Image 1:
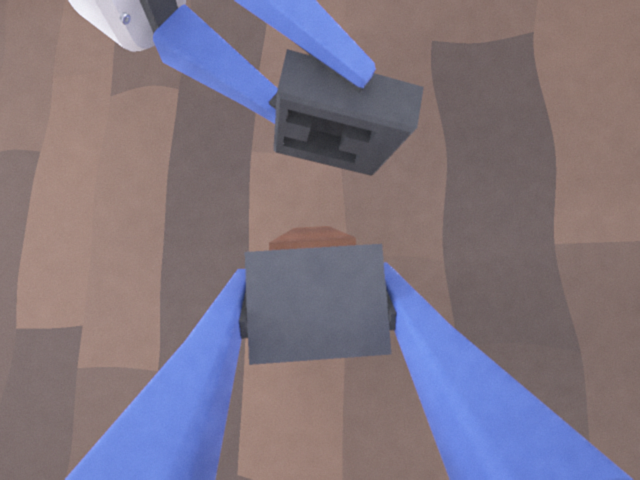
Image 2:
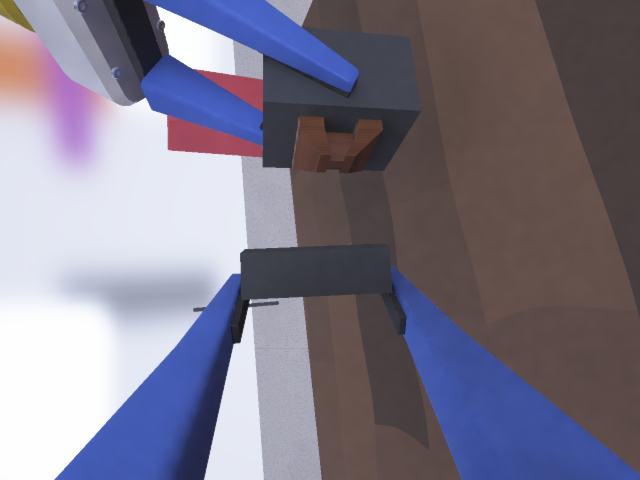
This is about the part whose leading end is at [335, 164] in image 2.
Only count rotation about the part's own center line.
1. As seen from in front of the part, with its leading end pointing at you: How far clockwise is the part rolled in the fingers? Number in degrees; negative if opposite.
1
